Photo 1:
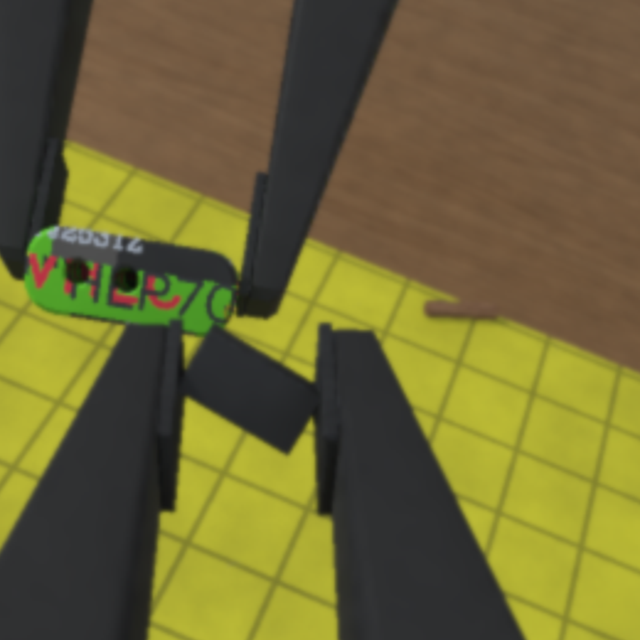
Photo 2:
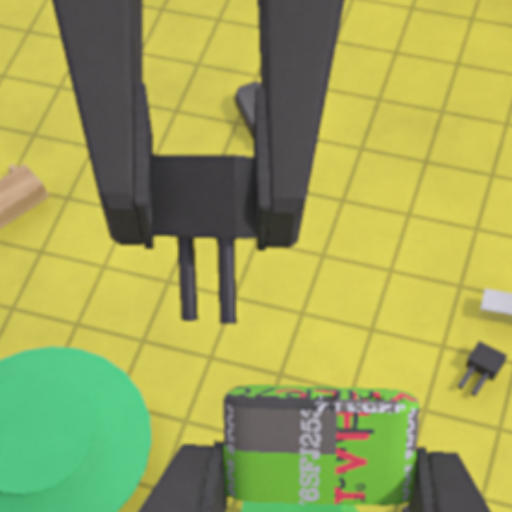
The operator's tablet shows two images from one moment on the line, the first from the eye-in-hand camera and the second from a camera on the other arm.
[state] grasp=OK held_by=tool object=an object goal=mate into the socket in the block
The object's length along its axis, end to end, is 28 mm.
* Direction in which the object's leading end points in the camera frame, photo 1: [-0.04, -0.18, 0.98]

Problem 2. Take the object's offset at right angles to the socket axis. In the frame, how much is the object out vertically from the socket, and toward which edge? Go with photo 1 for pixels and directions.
13.8 mm, toward the bottom edge

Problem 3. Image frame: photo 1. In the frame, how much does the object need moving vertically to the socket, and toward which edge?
13.8 mm, toward the top edge
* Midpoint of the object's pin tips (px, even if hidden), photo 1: [248, 368]
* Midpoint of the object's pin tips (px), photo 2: [208, 321]

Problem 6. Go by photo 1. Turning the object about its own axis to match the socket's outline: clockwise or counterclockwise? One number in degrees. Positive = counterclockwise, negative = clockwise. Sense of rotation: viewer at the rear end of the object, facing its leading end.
21.9
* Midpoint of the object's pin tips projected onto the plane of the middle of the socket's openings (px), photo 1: [249, 361]
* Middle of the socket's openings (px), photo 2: [348, 396]

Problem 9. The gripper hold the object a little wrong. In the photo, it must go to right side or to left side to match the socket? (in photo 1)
Left side

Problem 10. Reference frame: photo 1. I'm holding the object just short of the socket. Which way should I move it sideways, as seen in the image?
Left.
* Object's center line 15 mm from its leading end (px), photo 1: [249, 381]
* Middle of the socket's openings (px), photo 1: [101, 276]

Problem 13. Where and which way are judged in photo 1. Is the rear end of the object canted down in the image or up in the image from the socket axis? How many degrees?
1.0° down
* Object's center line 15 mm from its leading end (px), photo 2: [205, 234]
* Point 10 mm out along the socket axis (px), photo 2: [350, 338]

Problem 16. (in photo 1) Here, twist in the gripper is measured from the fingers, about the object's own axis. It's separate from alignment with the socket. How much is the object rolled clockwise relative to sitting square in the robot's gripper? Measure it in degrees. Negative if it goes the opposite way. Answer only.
29.4
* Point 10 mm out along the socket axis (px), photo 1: [92, 277]
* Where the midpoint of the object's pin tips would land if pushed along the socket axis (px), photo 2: [210, 378]
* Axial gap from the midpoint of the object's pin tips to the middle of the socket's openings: 10.5 mm

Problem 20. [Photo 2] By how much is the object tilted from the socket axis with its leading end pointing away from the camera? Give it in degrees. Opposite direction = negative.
-0.9

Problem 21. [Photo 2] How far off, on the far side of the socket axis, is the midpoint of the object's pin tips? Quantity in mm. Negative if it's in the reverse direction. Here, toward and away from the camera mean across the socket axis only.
11.4
